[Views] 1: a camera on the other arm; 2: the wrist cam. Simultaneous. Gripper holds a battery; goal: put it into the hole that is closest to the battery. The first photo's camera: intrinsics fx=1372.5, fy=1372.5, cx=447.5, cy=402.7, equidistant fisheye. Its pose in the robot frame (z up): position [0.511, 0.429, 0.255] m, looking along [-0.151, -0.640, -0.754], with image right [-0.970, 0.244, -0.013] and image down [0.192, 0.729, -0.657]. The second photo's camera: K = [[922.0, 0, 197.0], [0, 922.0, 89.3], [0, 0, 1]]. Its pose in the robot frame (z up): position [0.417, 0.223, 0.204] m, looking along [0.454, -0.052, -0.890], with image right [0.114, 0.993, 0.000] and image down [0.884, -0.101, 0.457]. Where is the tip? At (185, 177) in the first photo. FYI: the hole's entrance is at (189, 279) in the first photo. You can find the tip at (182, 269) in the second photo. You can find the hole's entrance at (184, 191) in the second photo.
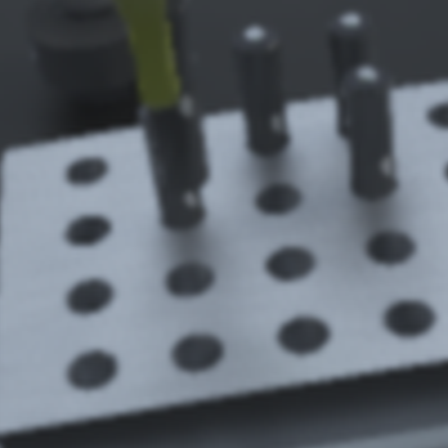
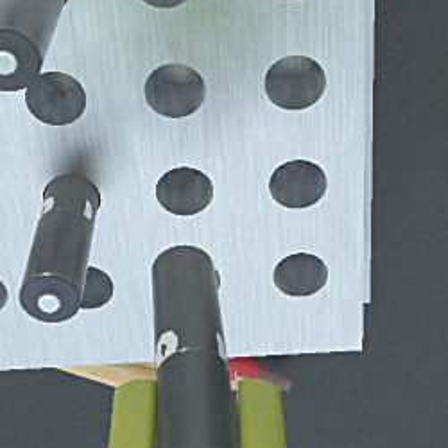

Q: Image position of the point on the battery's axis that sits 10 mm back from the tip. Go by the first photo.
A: (179, 141)
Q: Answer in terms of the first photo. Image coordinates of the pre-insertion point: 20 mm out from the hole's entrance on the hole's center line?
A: (175, 209)
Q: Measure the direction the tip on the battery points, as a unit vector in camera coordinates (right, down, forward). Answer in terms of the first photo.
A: [-0.01, 0.61, 0.80]
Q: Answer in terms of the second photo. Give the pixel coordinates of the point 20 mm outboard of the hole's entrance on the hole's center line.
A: (183, 255)
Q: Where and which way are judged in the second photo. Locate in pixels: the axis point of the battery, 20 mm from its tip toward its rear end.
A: (190, 353)
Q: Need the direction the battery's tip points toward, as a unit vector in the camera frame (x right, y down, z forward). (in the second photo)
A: [-0.07, -0.44, 0.90]
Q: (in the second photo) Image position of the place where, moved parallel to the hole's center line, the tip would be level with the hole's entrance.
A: (184, 177)
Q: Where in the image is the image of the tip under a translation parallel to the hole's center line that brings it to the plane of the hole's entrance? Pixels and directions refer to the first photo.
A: (204, 278)
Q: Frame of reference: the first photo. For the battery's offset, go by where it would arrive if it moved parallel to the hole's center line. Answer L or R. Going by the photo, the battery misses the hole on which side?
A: R
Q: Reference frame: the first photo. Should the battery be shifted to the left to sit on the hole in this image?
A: Yes
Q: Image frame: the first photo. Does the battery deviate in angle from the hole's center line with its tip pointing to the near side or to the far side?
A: Far side
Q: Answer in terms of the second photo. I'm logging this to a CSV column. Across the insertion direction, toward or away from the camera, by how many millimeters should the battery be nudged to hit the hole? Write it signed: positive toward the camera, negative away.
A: -3.2
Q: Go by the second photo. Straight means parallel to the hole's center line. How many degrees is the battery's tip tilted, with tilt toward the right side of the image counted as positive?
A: -4°
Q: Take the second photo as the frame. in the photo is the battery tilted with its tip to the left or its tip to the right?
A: left
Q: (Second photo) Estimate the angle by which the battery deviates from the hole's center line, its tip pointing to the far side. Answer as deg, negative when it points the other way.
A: 1
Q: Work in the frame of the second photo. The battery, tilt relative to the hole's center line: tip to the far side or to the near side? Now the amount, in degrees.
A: 1° to the far side
